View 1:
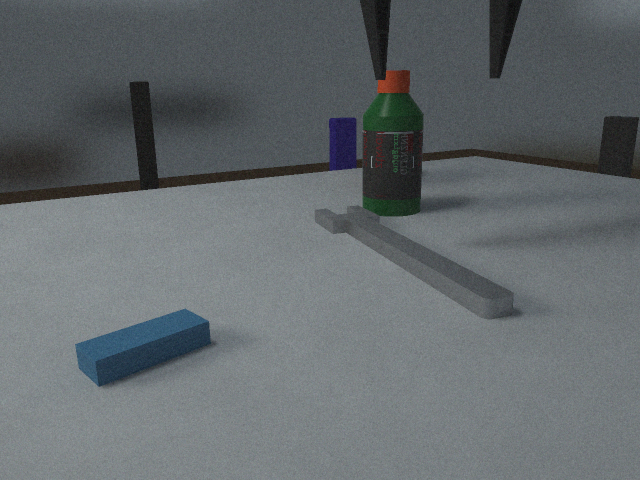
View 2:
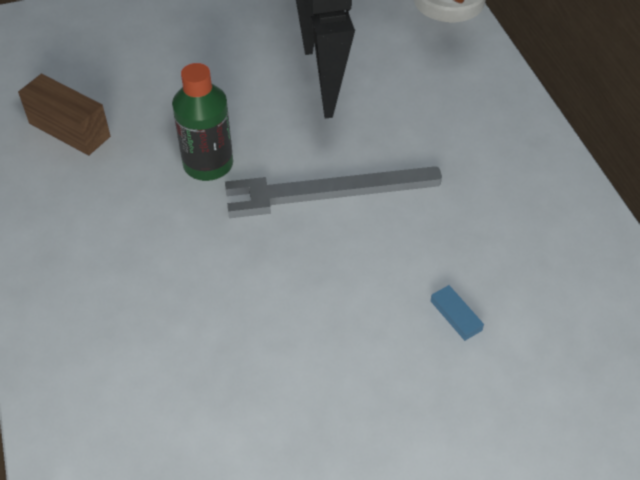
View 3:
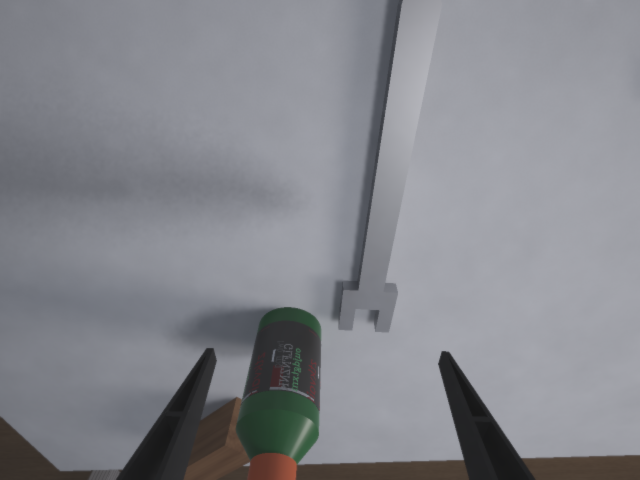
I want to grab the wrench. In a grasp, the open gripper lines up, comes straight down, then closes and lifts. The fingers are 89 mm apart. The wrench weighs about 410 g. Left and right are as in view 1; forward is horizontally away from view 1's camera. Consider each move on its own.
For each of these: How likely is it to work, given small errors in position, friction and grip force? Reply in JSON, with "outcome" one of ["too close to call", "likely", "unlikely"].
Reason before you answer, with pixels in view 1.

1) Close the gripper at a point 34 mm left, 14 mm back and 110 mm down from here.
Open fingertips: (331, 251) and (441, 235)
Their height above the table: 6 mm
Way in: clear.
The fingers overlap it by 5 mm from their tips.
Width at the pads: 18 mm
Once gripped, the pads press on it head-on.
Weight: about 410 g
Center of mass: (389, 243), 0 mm horizontally from the middle of where it's gripped
The pads can hold that.
Answer: {"outcome": "likely"}

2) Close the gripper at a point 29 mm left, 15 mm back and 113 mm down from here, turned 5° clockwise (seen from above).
Open fingertips: (337, 253) and (451, 240)
Their height above the table: 4 mm
Way in: clear.
The fingers overlap it by 7 mm from their tips.
Width at the pads: 18 mm
Once gripped, the pads press on it head-on.
Weight: about 410 g
Center of mass: (389, 243), 3 mm horizontally from the middle of where it's gripped
The pads can hold that.
Answer: {"outcome": "likely"}
